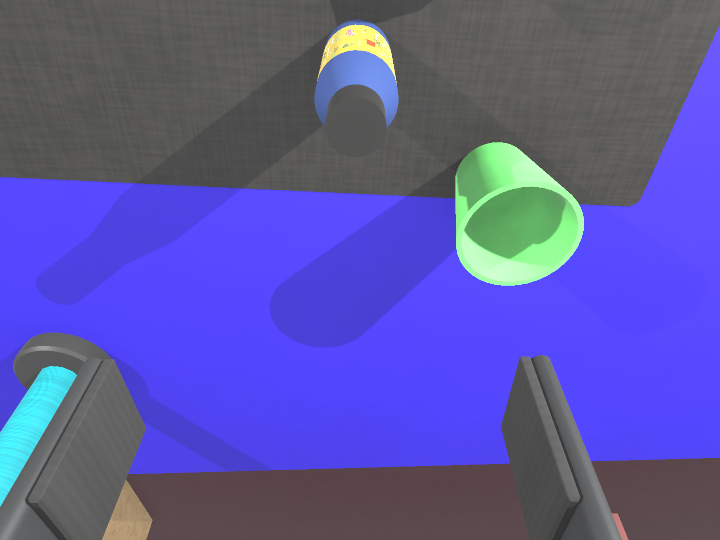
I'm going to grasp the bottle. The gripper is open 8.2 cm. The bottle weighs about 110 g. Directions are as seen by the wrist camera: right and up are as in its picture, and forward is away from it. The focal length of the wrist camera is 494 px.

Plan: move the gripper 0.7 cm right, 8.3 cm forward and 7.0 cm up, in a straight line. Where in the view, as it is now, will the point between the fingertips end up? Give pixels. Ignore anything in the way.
(354, 156)

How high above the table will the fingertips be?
16.1 cm

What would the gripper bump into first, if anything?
Nothing

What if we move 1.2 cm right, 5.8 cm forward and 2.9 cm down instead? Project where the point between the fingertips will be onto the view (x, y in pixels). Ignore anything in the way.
(370, 435)

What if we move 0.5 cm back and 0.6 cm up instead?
(318, 372)

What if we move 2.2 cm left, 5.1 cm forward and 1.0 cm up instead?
(263, 321)

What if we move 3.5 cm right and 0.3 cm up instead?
(482, 378)

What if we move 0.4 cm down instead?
(319, 411)

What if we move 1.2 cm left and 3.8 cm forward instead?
(288, 361)

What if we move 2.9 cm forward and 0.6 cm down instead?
(328, 388)

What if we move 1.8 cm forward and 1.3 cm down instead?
(325, 427)
